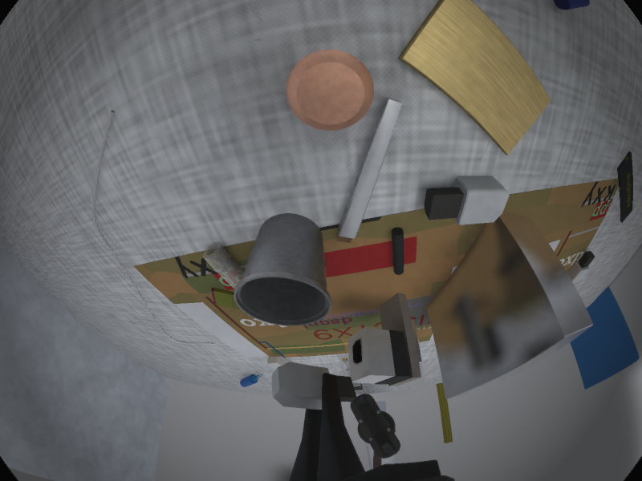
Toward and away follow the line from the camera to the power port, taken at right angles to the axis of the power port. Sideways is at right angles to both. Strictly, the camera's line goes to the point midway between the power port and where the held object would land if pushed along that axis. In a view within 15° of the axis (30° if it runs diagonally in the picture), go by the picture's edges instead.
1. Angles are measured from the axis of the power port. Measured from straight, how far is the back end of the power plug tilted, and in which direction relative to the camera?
4°, toward the camera

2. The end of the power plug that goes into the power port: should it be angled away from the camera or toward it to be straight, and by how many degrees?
Toward the camera, 4°

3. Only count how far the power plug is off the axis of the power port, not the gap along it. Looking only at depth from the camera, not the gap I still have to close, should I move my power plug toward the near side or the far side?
Toward the far side.

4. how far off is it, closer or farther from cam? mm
closer, 6.6 mm

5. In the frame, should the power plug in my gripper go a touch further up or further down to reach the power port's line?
up

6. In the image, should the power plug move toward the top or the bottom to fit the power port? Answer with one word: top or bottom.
top

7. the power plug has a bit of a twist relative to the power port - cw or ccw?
ccw
